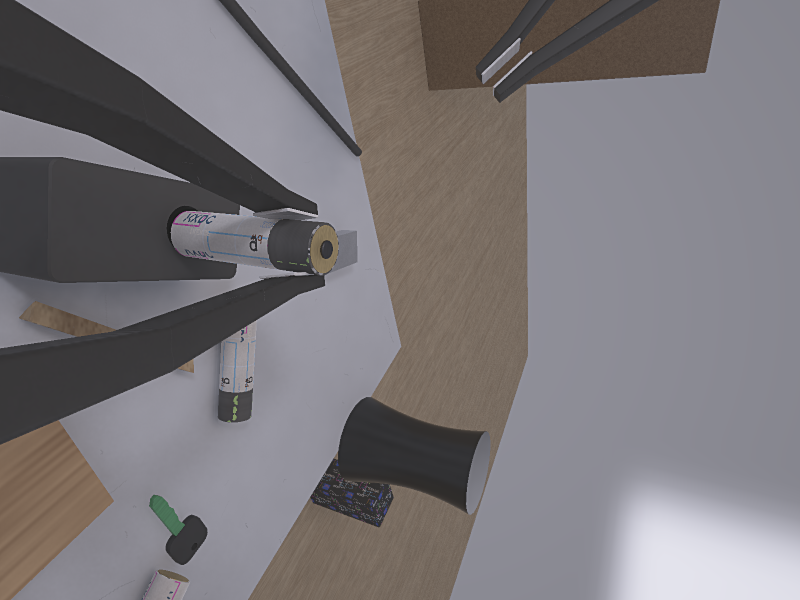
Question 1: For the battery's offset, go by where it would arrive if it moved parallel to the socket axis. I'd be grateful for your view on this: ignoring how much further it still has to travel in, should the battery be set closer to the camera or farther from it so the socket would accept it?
farther

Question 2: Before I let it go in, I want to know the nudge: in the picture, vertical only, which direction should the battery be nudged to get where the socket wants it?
Up
